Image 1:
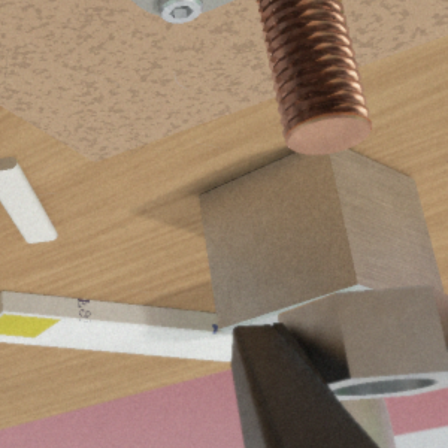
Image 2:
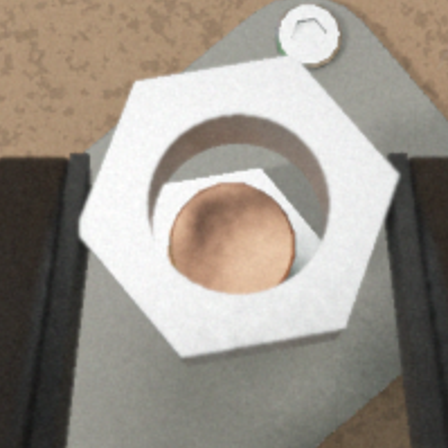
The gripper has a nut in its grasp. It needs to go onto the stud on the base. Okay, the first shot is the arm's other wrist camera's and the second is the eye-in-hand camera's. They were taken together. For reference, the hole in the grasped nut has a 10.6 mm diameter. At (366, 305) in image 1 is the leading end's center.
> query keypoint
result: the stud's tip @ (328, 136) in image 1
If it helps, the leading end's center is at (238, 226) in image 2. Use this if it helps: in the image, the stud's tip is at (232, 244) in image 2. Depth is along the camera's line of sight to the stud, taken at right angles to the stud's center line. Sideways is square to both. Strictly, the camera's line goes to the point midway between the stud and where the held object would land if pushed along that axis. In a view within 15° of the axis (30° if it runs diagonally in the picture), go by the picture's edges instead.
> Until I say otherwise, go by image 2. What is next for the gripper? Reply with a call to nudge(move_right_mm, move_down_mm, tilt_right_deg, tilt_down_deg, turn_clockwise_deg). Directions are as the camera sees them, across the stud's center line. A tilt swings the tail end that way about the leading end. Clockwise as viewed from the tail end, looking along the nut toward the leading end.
nudge(0.0, 0.0, 1, 5, 0)
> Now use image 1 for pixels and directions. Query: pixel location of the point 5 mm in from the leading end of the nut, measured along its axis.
(376, 353)
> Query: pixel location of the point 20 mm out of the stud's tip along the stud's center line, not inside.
(365, 303)
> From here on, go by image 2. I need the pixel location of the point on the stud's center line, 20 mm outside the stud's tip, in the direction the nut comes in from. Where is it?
(238, 226)
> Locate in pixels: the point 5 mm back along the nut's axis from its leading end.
(238, 213)
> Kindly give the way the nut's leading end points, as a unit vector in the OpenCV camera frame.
[0.00, 0.20, 0.98]
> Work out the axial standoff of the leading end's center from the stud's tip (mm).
20 mm
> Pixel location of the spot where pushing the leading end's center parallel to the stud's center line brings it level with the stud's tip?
(231, 244)
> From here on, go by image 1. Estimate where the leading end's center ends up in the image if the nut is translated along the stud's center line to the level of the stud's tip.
(328, 136)
